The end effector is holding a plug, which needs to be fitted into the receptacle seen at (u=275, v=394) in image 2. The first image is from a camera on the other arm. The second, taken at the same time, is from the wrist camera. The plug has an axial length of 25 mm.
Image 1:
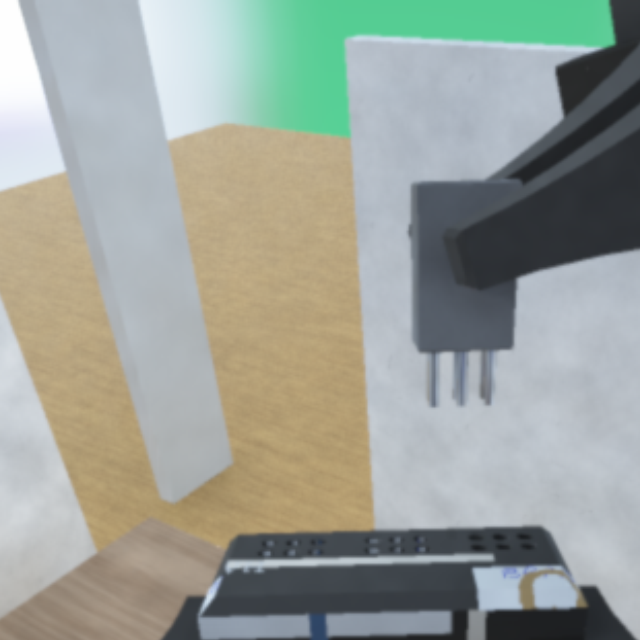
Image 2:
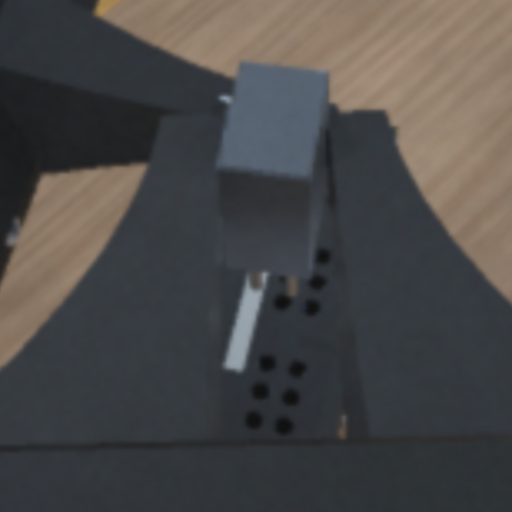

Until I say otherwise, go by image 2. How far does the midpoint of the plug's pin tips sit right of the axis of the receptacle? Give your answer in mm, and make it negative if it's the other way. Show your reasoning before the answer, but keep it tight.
Tip at [279, 257], receptacle at [275, 394]
Gap along the axis ≈ 20.0 mm
Pushed straight in, it lands at [281, 340]
Its miss has a component of 6.9 px right
Scale that way ≈ 8.78 px/mm
Offset = 6.9 / 8.78 = 0.8 mm
Answer: +0.8

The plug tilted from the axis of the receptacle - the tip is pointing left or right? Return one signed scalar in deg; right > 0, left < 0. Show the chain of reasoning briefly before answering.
Tip at [279, 257]
20 mm back along its center line: [275, 148]
If it were straight, that would be at [277, 148]
The difference has a component of 2.4 px left
At about 11.32 px/mm, that's 2.4 / 11.32 = 0.2 mm
Its back end leans asin(0.2 / 20) = 1° that way, so its tip points right
Answer: +1

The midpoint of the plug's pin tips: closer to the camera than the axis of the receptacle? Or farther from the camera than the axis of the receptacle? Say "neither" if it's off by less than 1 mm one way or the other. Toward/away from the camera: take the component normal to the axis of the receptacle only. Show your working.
Image 2: tip at [279, 257], receptacle at [275, 394]
Image 1: tip at [459, 402], receptacle at [501, 541]
Let g be the gap along the axis, d the offset away from image 2's camera, and s the offset to the right in image 2
s ≈ 0.8 mm
In image 2 it looks 13.7 mm out along the axis: 0.38 g + 0.92 d - 0.01 s = 13.7
In image 1 it looks 17.7 mm out along the axis: 0.92 g - 0.15 d + 0.36 s = 17.7
Solving: g = 20.0 mm, d = 6.6 mm
Answer: farther

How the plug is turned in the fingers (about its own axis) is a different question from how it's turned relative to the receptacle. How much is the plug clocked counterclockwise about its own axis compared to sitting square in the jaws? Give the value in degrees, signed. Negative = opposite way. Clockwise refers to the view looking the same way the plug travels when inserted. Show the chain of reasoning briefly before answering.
Across its tip, its midline runs from [258, 254] to [301, 260]
Square in the fingers, that would run from [257, 258] to [301, 256]
So it's rolled about 11° clockwise
Answer: -11

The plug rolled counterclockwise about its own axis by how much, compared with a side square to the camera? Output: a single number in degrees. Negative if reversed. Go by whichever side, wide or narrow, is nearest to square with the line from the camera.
-12

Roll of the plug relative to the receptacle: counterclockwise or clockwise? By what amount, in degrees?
3 deg counterclockwise
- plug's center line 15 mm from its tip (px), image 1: [462, 275]
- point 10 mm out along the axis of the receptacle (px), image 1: [505, 473]
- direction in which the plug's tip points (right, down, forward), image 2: [0.04, 0.54, 0.84]
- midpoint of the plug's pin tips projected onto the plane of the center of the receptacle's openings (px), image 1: [456, 544]

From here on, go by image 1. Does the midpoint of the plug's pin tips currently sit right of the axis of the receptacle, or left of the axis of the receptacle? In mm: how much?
6.4 mm left

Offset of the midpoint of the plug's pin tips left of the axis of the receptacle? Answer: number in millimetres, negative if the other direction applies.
+6.4

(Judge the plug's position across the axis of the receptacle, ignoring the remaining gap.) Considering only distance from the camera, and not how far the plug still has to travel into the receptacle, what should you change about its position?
Move it farther from the camera

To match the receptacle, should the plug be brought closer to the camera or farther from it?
Farther
